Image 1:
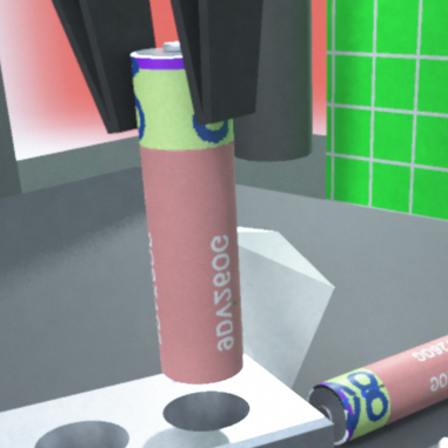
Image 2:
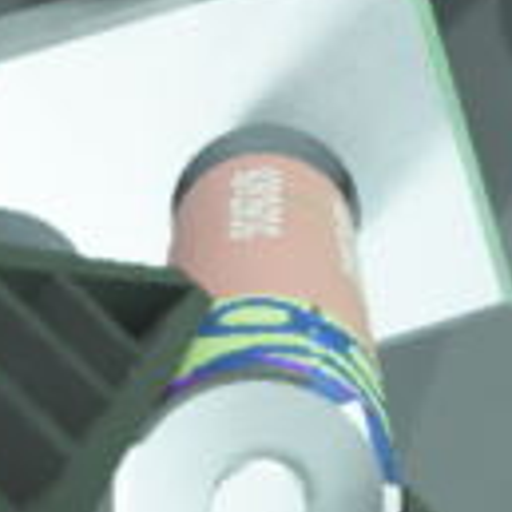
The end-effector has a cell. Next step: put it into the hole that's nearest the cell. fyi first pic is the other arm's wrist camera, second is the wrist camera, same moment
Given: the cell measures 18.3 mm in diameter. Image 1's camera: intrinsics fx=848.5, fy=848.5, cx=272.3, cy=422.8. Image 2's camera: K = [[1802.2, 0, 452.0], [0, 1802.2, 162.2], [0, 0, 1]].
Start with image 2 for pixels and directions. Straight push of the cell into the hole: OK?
Yes. It's lined up and straight, so slide it straight in.
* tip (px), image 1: (203, 368)
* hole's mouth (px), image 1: (206, 410)
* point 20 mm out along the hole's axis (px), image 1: (200, 328)
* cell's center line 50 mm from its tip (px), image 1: (186, 134)
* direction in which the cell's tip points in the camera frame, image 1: [0.03, 0.88, 0.48]
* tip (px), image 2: (263, 242)
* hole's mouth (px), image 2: (265, 217)
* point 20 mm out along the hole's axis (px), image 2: (264, 269)
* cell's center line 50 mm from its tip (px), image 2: (259, 420)
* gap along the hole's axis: 10.5 mm
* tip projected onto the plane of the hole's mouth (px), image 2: (264, 216)
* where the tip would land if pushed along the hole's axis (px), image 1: (206, 409)
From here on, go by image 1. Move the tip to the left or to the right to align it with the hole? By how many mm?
right, 0.1 mm
